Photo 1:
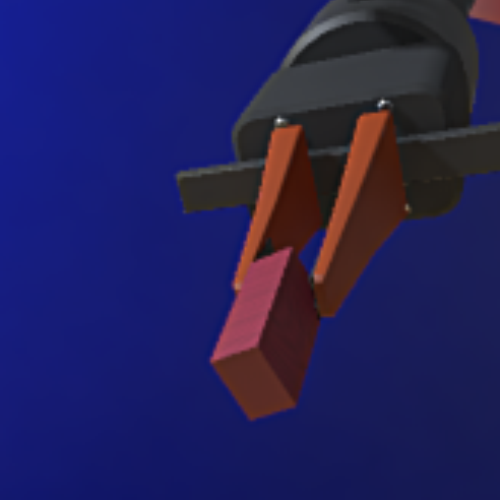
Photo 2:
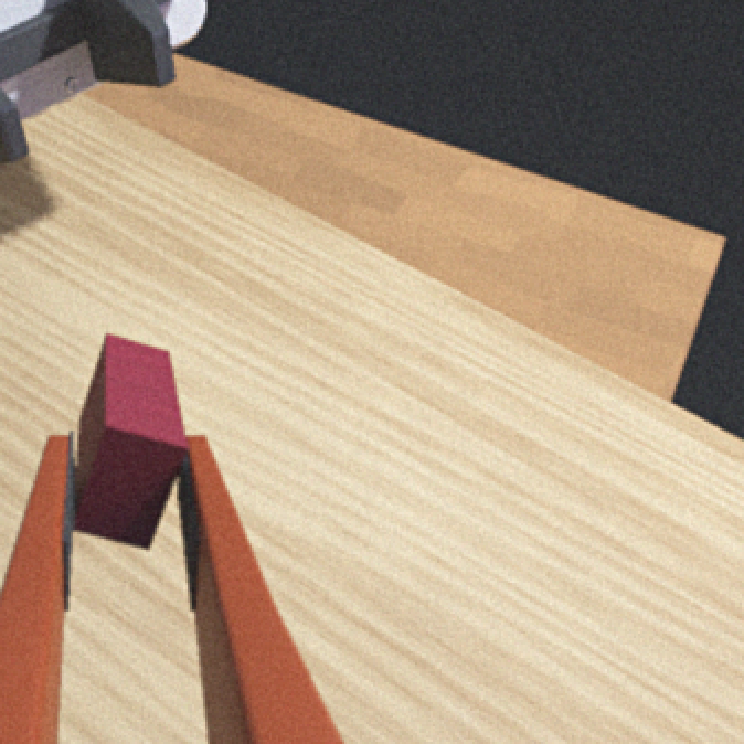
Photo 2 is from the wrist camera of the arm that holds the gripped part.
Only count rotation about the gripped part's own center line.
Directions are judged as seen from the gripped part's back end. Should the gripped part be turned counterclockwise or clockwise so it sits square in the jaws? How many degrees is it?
17° counterclockwise
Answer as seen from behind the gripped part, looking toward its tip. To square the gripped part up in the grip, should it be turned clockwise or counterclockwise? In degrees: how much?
17° counterclockwise
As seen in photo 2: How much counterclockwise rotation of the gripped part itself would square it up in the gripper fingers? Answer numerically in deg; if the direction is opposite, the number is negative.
17
